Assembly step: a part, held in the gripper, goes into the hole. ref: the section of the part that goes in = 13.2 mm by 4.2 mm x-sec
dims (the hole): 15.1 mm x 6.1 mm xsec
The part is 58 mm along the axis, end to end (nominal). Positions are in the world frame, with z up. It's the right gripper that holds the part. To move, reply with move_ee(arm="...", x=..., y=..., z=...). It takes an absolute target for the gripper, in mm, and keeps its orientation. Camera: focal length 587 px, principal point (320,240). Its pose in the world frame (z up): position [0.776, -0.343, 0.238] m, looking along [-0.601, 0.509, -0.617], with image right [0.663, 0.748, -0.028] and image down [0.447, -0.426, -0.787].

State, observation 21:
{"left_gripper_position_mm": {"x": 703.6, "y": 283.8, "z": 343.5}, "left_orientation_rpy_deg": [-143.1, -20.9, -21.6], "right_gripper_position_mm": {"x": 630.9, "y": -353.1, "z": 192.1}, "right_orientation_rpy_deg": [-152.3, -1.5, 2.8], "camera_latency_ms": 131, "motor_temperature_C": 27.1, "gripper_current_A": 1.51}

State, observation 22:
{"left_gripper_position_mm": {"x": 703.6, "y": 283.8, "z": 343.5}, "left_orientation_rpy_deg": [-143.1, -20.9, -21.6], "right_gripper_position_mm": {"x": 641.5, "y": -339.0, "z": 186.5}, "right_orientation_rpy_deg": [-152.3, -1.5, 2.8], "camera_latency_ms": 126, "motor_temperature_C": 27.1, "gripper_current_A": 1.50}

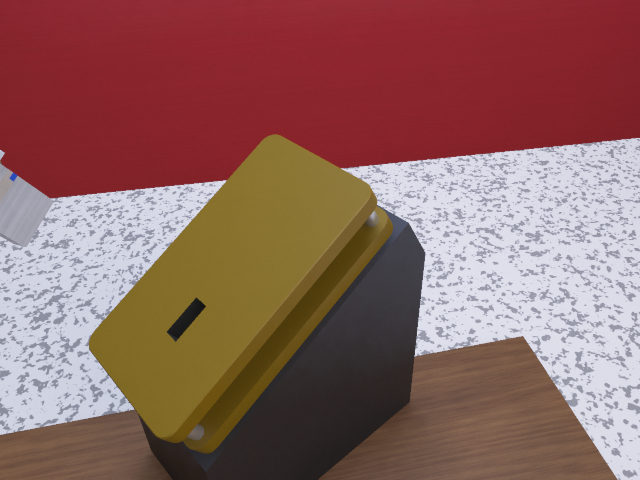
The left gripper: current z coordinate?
343.5 mm
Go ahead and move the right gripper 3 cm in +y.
move_ee(arm="right", x=641.5, y=-309.0, z=186.5)
